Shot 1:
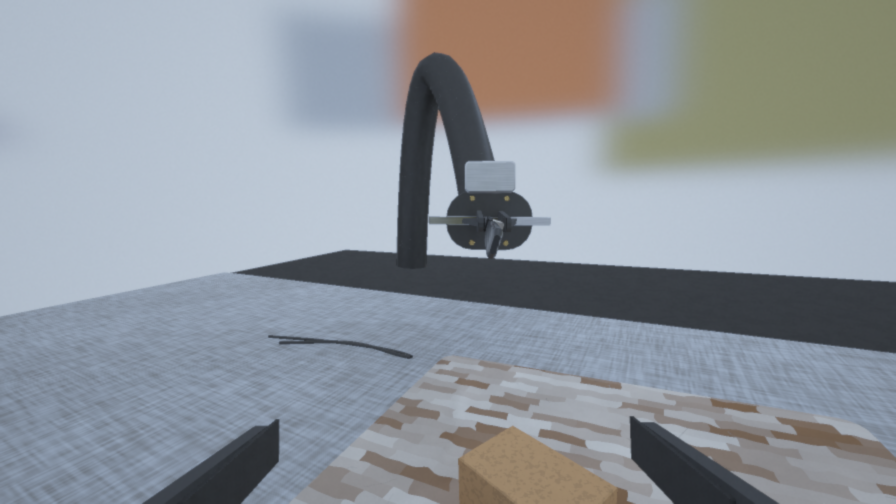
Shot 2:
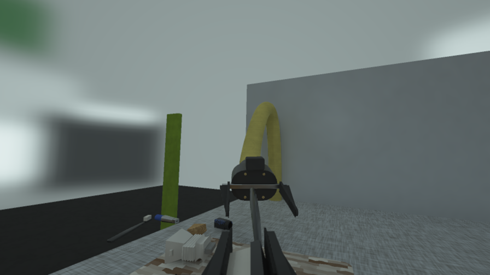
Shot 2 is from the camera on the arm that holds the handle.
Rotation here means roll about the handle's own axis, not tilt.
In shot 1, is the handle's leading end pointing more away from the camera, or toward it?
toward

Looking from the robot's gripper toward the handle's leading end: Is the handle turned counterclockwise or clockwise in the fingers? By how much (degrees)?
counterclockwise, 16°

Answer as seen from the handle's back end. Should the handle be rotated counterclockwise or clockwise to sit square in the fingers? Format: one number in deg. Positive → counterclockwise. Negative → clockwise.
-16

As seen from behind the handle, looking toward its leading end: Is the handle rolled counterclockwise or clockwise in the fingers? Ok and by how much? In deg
counterclockwise, 16°
